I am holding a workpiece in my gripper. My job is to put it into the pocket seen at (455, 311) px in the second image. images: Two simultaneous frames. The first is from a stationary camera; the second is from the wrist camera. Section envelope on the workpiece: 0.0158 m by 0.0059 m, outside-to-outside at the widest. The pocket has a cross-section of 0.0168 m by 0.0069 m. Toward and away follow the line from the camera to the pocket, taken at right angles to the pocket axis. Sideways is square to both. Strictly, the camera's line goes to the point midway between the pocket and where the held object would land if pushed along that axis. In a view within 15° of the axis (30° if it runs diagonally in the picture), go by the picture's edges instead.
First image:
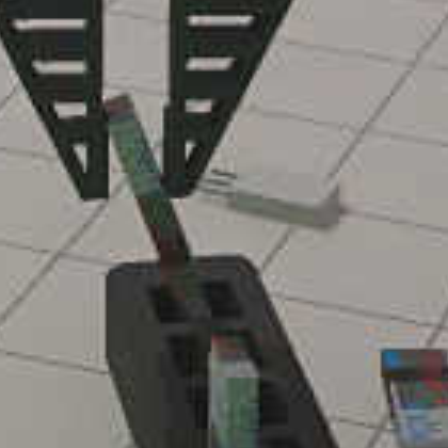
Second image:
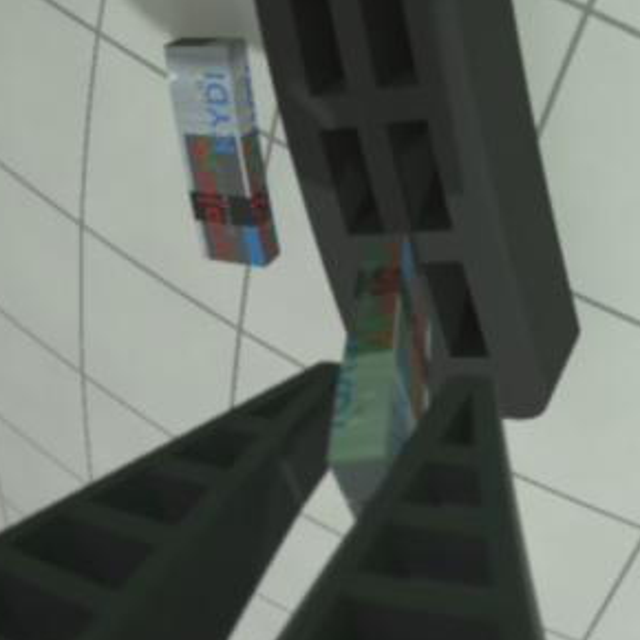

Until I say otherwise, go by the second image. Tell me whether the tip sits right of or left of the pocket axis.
Left
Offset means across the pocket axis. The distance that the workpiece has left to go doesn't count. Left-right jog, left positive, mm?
-9.0 mm
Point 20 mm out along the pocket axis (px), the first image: (169, 222)
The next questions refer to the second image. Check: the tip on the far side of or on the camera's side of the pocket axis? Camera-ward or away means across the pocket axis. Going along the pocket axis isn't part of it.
Camera's side
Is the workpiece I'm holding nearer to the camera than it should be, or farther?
It's nearer than it should be.
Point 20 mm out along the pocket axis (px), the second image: (403, 386)
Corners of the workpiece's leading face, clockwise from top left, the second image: (364, 237), (406, 231), (430, 326), (391, 331)
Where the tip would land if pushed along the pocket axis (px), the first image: (186, 326)
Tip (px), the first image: (187, 285)
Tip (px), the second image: (398, 283)
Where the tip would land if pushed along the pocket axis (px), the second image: (426, 251)
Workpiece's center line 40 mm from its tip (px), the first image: (121, 119)
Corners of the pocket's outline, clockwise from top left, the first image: (145, 286), (176, 284), (191, 321), (159, 324)
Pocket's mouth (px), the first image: (168, 304)
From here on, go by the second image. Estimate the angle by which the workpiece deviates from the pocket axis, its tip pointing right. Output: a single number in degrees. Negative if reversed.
-18.6
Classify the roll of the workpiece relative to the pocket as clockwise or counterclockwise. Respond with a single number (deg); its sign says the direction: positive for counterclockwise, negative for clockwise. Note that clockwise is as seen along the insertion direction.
-5.0
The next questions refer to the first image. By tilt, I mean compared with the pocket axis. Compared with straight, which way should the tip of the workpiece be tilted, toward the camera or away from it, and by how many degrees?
Away from the camera, 3.7°
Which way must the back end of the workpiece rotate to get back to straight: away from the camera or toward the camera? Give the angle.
Toward the camera, 3.7°
